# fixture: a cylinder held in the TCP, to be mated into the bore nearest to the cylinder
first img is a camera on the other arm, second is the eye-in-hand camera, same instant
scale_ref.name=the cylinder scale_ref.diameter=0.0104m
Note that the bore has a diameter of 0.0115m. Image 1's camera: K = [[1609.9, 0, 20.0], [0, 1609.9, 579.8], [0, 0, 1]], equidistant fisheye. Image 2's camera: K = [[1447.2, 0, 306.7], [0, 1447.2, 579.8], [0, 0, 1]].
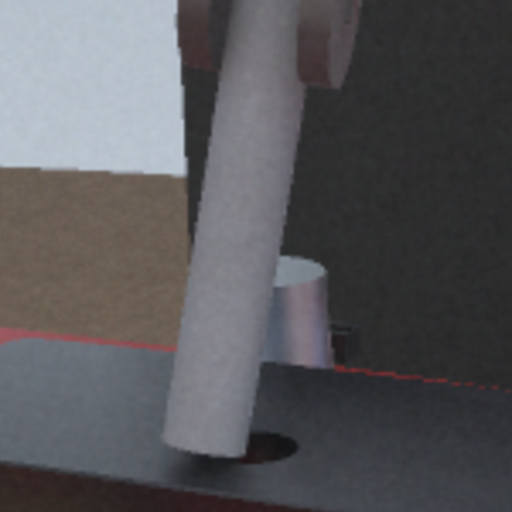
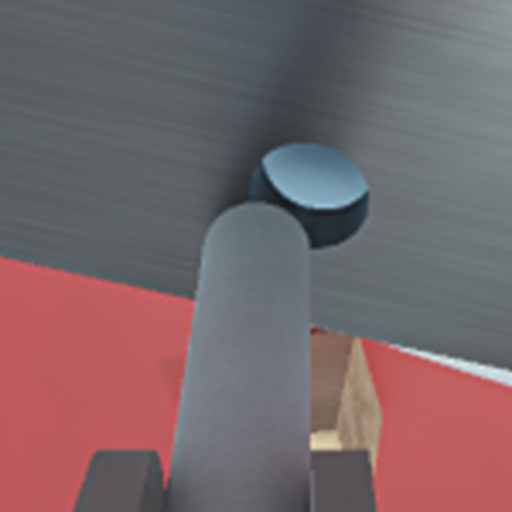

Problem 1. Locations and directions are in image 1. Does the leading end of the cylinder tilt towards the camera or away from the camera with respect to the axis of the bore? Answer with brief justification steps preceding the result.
If it were straight, the cylinder would be seen about 70° from end-on
It's seen about 80° from end-on
Its tail end leans 80 - 70 = 10° away from the camera, so its leading end points towards the camera
Answer: towards

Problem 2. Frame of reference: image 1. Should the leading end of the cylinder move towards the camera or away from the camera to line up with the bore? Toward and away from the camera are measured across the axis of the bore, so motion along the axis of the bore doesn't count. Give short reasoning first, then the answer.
Image 1: leading end at x=203, y=446, bore at x=253, y=447
Image 2: leading end at x=256, y=254, bore at x=309, y=197
Let g be the gap along the axis, d the offset away from image 1's camera, and s the offset to the right in image 1
s ≈ -6.2 mm
In image 1 it looks 0.2 mm out along the axis: 0.94 g + 0.35 d + 0.01 s = 0.2
In image 2 it looks 6.6 mm out along the axis: 0.55 g - 0.74 d - 0.38 s = 6.6
Solving: g = 1.9 mm, d = -4.3 mm
Answer: away

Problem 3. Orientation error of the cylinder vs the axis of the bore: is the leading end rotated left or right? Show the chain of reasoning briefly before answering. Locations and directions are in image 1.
Leading end at x=203, y=446
50 mm back along its center line: x=269, y=42
If it were straight, that would be at x=186, y=38
The difference has a component of 82.7 px right
At about 8.55 px/mm, that's 82.7 / 8.55 = 9.7 mm
Its tail end leans asin(9.7 / 50) = 11° that way, so its leading end points left
Answer: left
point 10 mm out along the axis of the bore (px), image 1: x=251, y=371
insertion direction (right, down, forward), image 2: [0.15, -0.73, 0.67]
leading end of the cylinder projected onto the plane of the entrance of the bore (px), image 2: x=260, y=243
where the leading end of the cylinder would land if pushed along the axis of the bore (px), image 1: x=203, y=460

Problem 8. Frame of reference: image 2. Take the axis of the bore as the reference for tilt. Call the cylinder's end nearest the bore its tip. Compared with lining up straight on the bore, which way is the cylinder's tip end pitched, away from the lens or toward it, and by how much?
Away from the lens, 14°

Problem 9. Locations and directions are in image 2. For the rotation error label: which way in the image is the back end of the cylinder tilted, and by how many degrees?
Right, 5°

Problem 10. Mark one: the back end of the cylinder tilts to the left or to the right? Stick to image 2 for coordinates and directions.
right
